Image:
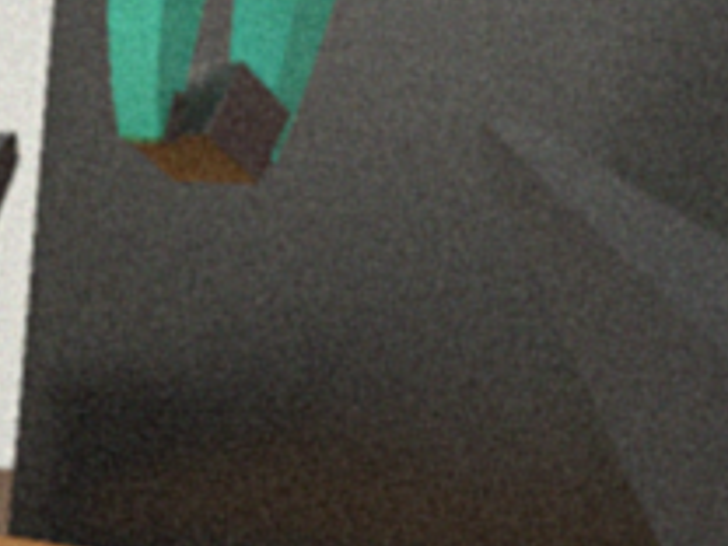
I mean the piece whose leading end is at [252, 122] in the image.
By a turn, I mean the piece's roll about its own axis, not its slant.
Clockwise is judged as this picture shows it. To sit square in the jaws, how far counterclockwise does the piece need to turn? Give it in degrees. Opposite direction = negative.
+25
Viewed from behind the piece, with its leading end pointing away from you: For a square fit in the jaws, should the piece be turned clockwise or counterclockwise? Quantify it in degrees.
25 degrees clockwise
